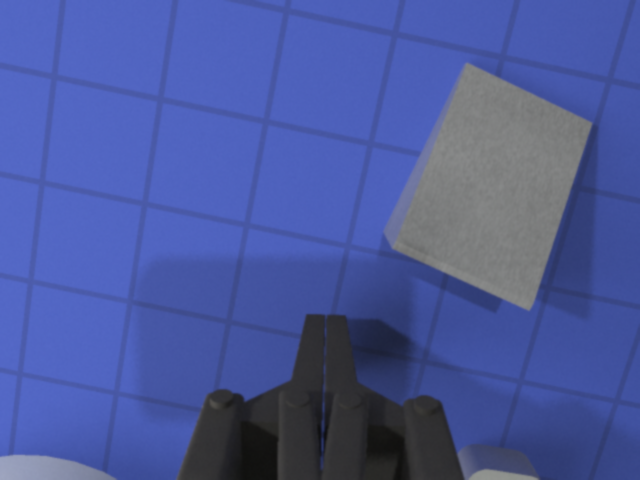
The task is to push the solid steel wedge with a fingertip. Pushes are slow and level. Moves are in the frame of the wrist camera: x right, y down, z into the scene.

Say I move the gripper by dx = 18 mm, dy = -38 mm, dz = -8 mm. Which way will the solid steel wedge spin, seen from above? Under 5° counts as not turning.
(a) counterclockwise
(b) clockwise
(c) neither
b
